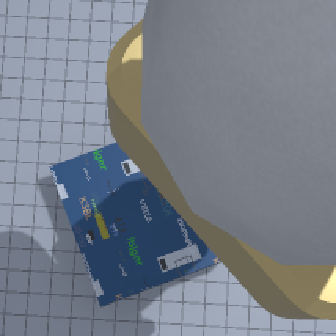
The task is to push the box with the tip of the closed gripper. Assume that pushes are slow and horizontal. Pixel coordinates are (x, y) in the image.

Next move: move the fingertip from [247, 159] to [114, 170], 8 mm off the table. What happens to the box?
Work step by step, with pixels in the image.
In the image, it goes mostly left.
The center of mass is at [136, 215].
The push's line passes above the center of mass.
Pushing left, above the center of mass, turns it counterclockwise.
Answer: It slides, and turns counterclockwise by about 40° (seen from above).
